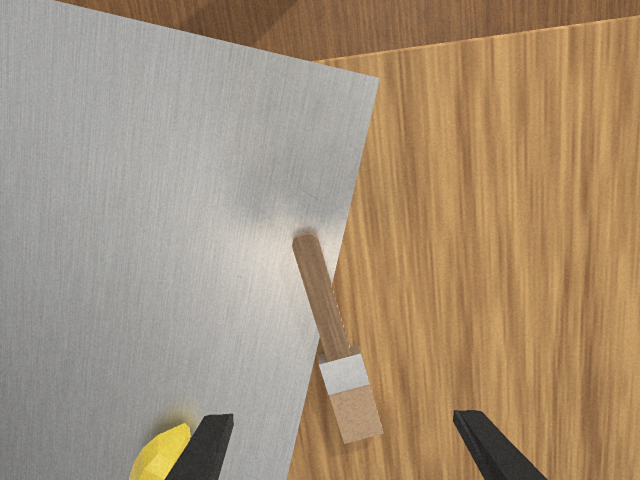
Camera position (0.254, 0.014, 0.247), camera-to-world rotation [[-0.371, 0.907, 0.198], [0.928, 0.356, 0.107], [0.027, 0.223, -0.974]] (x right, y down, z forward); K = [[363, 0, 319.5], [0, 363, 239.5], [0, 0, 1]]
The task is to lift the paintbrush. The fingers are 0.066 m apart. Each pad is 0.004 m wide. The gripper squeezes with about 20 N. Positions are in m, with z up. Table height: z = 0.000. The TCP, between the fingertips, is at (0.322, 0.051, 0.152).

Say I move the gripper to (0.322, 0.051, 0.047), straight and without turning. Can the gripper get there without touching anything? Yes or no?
Yes

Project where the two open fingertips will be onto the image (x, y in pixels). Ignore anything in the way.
(270, 291) and (383, 290)

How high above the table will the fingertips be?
0.047 m

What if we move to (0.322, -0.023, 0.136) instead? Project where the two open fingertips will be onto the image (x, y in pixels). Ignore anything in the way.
(24, 312) and (231, 310)

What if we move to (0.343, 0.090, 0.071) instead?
(320, 366) and (441, 364)

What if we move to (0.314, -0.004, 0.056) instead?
(177, 249) and (300, 249)

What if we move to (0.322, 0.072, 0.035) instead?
(304, 295) and (410, 294)
